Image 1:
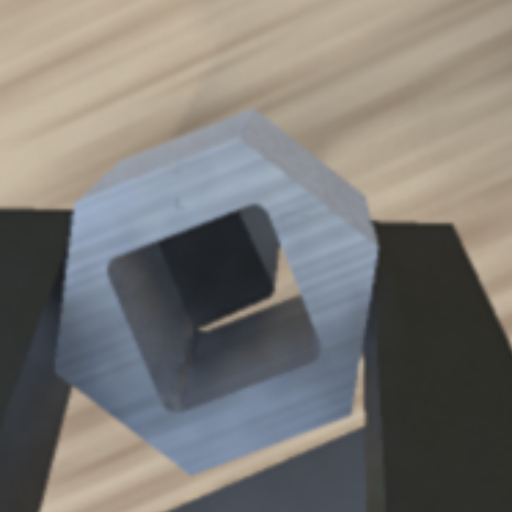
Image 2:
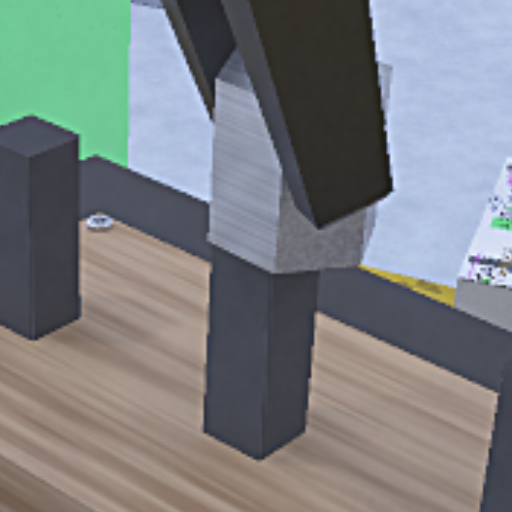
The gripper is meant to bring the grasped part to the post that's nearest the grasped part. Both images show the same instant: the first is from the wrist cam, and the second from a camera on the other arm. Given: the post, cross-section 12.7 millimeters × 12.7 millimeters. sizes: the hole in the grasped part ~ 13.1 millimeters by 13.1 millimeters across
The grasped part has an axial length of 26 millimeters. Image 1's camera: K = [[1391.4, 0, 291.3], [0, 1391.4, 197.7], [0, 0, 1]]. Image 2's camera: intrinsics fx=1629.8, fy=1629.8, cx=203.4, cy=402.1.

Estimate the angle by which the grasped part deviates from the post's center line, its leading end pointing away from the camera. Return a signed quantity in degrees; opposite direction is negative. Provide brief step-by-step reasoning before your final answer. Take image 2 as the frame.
If it were straight, the grasped part would be seen about 63° from end-on
It's seen about 63° from end-on
Its rear end leans 63 - 63 = 0°
Final answer: 0

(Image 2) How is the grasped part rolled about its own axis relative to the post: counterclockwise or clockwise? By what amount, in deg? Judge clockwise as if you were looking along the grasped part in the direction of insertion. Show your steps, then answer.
Across its leading end, its midline runs from (232, 207) to (356, 264)
Matched to the post, that would run from (230, 208) to (358, 263)
So it's rolled about 3° clockwise
Final answer: 3 deg clockwise

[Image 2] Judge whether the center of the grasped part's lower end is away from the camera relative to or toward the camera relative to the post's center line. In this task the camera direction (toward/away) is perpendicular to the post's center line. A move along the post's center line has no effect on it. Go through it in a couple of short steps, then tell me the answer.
Image 2: leading end at (292, 234), post at (267, 237)
Image 1: leading end at (234, 246), post at (190, 262)
Let g be the gap along the axis, d the offset away from image 2's camera, and s the offset to the right in image 2
s ≈ 3.8 mm
In image 2 it looks 0.7 mm out along the axis: 0.89 g + 0.46 d = 0.7
In image 1 it looks 3.1 mm across the axis (right is positive): -1.0 d + 0.07 s = 3.1
Solving: g = 2.3 mm, d = -2.8 mm
Final answer: toward
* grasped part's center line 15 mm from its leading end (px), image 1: (223, 279)
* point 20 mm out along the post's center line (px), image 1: (169, 310)
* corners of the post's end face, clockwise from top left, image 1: (102, 230), (222, 176), (278, 294), (159, 347)
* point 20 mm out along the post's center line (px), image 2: (275, 116)
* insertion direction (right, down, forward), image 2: [-0.04, 0.84, 0.55]
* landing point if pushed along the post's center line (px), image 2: (291, 248)
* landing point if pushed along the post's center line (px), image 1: (235, 242)

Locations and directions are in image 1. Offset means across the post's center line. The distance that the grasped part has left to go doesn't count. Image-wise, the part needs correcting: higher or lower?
Lower

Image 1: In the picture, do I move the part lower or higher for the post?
Move it lower in the picture.
